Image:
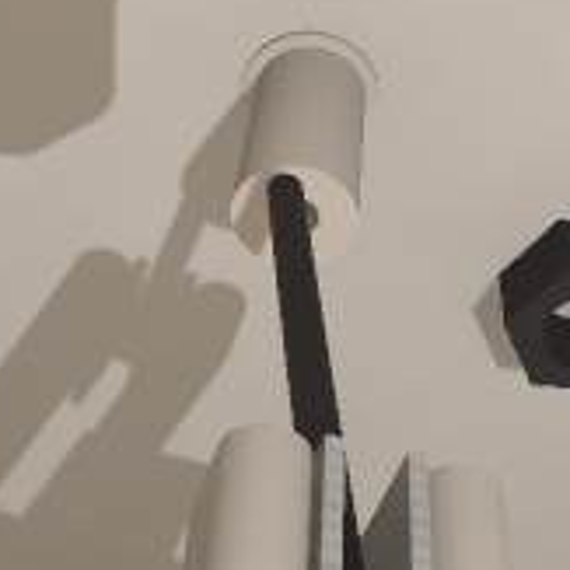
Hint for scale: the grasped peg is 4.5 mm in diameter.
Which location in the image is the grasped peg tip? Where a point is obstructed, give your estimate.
(284, 185)

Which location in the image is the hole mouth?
(294, 218)

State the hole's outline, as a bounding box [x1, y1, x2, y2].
[269, 198, 318, 237]

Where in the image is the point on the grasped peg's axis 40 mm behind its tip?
(314, 411)

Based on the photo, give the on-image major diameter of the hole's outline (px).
49 px

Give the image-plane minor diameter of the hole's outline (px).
38 px

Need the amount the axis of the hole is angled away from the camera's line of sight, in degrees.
37°

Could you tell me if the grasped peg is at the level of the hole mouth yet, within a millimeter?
no

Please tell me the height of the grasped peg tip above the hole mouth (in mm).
4.5 mm

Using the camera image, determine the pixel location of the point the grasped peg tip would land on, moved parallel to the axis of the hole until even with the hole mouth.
(287, 165)

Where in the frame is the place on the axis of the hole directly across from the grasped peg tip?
(291, 239)

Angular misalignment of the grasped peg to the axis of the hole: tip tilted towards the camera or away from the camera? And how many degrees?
away, 2°

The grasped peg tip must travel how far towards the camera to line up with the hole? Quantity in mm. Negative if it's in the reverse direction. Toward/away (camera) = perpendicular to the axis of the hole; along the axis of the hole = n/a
-8.2

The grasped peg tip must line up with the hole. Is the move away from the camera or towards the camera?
away

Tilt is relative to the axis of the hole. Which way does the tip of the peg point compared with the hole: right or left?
Left

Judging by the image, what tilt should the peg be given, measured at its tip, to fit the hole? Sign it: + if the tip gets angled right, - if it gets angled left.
9°

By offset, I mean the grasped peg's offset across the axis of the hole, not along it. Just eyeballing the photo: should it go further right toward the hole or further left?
It should go further right.
